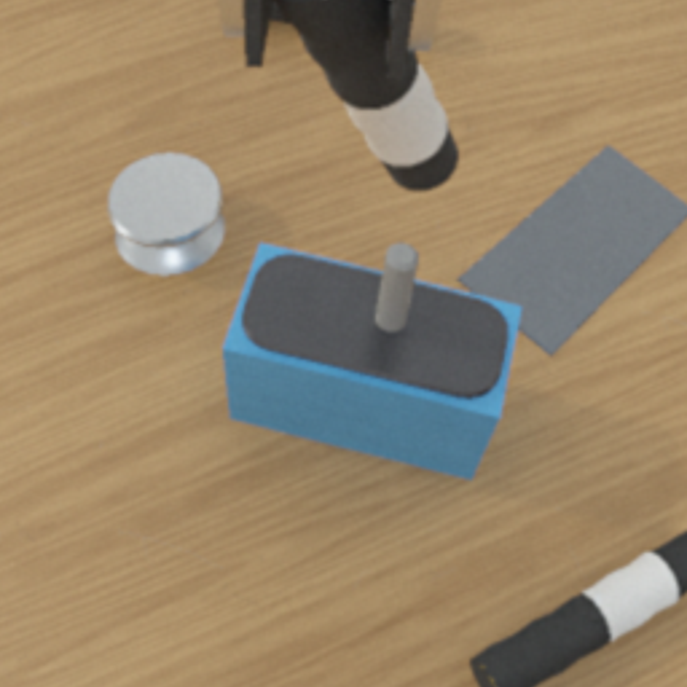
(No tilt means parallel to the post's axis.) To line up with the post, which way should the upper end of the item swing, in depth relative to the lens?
Away from the lens
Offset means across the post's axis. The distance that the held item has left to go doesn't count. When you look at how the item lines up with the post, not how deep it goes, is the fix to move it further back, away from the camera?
No
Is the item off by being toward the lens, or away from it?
Away from the lens, 5 mm.
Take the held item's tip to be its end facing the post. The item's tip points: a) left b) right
b
